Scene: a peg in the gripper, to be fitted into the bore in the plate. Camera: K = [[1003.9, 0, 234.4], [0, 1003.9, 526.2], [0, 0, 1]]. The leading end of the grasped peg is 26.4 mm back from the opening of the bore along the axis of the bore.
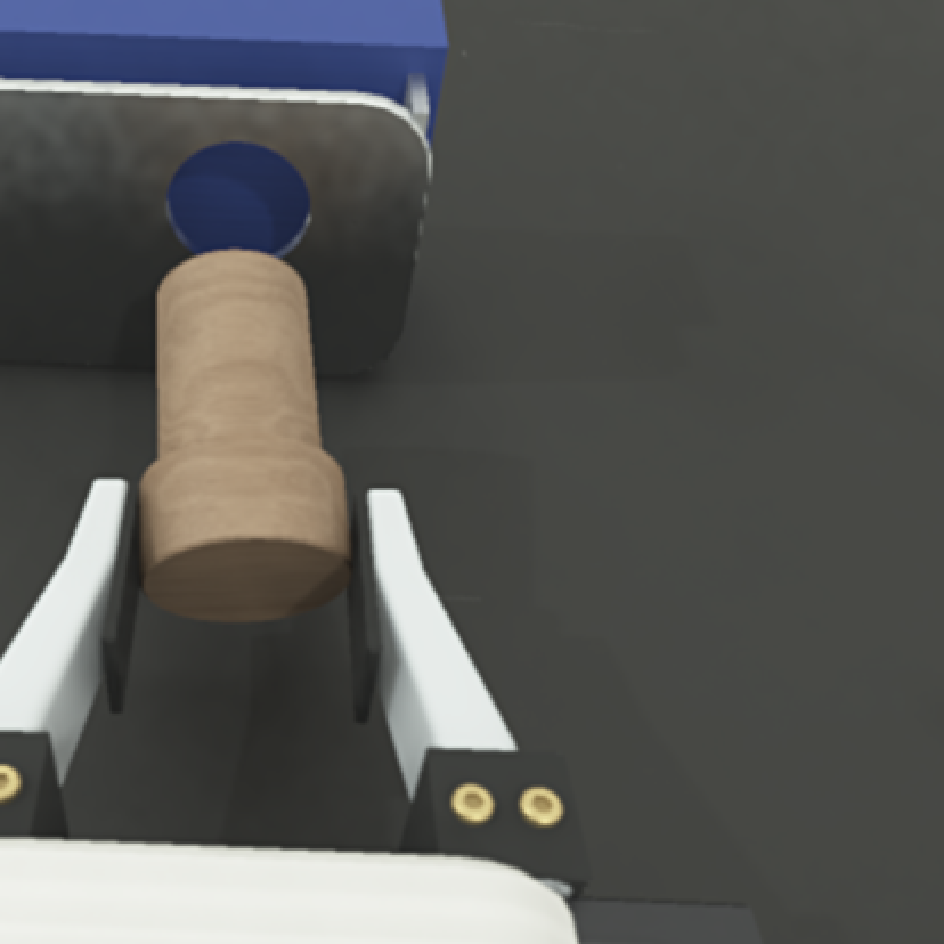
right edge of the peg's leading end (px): [305, 302]
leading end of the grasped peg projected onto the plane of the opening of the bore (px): [239, 220]
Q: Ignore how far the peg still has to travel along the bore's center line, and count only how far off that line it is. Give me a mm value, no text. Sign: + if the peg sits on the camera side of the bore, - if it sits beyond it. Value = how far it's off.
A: -3
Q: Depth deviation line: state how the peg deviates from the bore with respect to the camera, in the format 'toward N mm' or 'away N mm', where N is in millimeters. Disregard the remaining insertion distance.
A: away 3 mm
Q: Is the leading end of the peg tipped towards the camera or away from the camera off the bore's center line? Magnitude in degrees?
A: 12° towards
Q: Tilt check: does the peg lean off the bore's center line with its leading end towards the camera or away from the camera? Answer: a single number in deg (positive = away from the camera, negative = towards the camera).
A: -12
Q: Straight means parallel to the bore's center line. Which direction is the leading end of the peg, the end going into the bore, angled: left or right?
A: left
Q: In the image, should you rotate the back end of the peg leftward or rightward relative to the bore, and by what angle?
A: Leftward, 7°
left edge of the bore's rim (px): [166, 200]
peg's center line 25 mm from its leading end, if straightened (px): [222, 392]
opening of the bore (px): [238, 208]
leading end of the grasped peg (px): [231, 301]
